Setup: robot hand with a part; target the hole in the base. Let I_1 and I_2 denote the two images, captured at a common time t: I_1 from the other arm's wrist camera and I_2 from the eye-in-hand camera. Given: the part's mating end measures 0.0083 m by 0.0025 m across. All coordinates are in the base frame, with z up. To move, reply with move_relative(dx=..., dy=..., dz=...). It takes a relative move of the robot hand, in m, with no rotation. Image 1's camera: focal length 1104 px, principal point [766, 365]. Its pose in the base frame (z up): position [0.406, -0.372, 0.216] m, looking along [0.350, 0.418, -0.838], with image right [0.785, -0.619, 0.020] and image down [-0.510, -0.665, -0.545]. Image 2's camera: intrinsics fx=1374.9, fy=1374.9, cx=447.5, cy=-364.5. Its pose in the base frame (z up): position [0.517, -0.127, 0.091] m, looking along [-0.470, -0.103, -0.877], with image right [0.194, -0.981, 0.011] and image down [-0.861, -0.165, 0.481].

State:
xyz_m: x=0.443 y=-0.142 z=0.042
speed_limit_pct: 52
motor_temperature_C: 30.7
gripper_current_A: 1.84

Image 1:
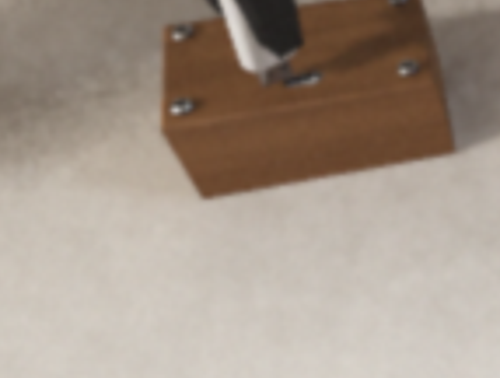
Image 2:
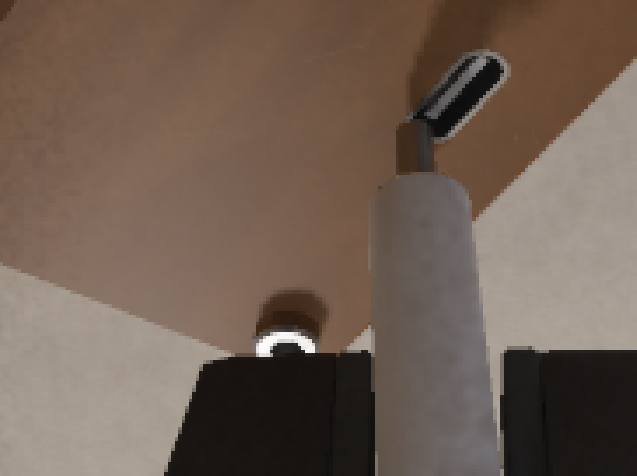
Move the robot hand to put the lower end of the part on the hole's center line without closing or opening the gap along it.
move_relative(dx=0.005, dy=-0.002, dz=0.000)
